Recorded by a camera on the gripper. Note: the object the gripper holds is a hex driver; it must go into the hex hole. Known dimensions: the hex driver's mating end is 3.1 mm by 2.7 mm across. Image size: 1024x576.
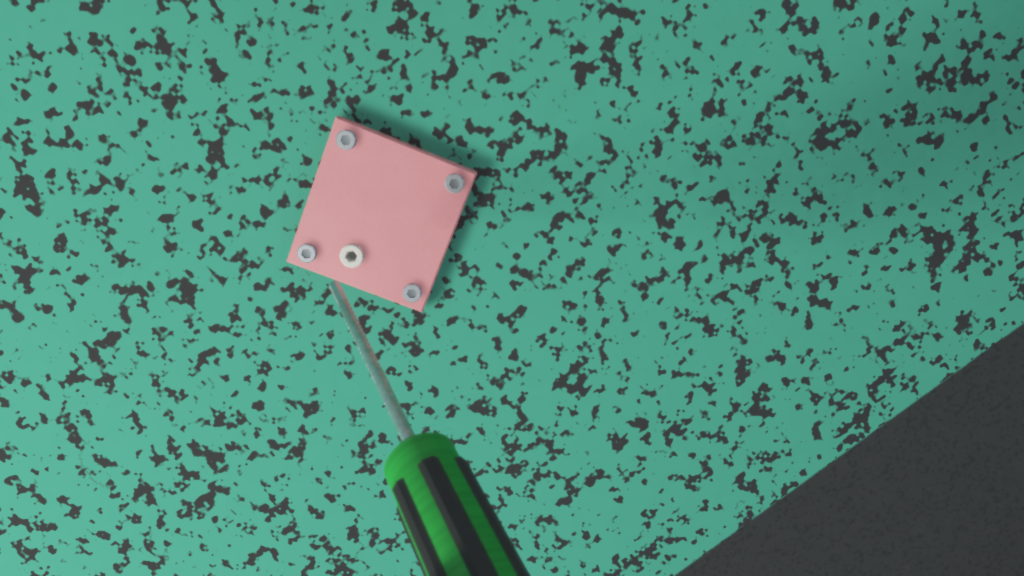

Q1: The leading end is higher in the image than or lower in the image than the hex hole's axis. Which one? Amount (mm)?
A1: 1 mm lower
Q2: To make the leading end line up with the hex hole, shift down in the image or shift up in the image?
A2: up
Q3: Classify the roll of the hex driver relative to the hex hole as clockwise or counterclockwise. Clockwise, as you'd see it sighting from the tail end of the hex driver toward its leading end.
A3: counterclockwise
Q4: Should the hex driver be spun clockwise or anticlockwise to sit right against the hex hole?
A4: clockwise
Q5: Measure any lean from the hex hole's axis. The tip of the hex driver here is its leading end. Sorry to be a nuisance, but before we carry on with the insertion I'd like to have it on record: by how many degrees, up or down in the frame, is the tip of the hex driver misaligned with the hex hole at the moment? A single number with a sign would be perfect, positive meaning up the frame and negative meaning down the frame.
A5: +19°
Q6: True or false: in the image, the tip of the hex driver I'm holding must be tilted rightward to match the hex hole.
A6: True
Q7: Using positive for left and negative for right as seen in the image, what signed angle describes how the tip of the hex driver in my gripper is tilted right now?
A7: 23°
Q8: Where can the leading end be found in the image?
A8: (333,284)
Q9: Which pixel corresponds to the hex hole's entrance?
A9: (351,256)
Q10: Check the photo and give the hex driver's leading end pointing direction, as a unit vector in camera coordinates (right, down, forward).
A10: [-0.43, -0.53, 0.73]
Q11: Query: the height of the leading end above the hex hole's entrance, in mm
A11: 31
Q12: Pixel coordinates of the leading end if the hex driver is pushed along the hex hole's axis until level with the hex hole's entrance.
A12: (352,261)
